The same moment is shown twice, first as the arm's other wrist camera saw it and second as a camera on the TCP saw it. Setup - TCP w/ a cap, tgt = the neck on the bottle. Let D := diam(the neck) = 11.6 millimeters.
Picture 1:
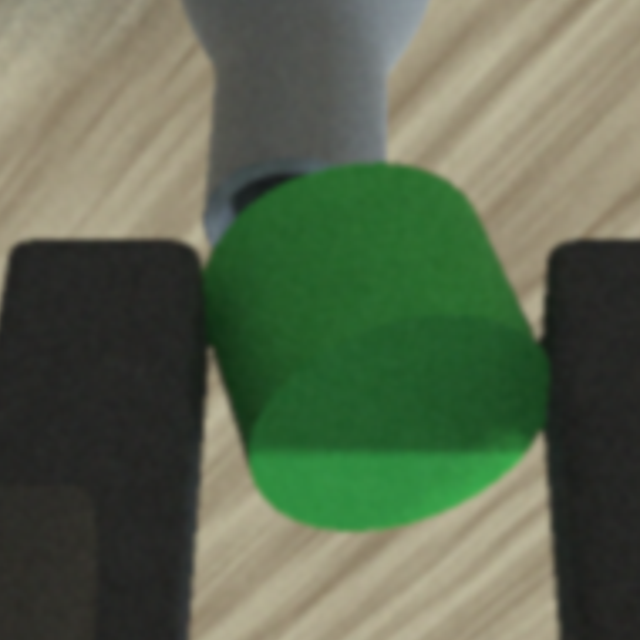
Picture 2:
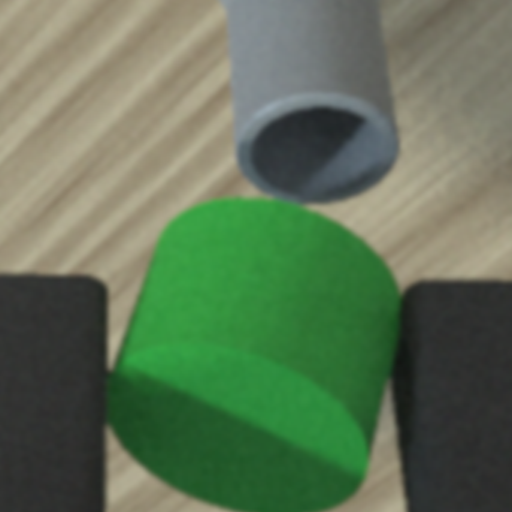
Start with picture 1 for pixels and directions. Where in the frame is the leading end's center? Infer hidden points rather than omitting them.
(341, 271)

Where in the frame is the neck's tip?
(294, 227)

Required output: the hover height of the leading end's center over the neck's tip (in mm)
8.1 mm

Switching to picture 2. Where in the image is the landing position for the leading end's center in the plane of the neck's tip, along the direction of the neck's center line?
(270, 192)

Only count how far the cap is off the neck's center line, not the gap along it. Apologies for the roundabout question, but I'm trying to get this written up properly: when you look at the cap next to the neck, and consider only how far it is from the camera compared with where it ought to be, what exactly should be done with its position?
Move it closer to the camera

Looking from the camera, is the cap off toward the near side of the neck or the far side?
Far side

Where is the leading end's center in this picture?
(277, 282)

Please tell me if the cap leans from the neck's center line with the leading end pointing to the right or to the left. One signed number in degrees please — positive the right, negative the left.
16

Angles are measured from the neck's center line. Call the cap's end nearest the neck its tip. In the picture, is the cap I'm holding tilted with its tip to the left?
No

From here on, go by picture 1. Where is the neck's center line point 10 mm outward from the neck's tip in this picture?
(290, 344)

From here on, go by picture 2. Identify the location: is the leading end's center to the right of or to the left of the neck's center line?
Left

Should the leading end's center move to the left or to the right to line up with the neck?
Right

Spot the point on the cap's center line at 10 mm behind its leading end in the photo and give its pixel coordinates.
(242, 400)

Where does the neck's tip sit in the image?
(317, 152)

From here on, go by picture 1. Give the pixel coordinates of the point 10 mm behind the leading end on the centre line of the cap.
(389, 394)

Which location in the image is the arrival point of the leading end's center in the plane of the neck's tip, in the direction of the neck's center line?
(342, 178)

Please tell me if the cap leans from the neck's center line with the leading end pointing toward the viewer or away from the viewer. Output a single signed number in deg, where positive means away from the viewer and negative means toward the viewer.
1
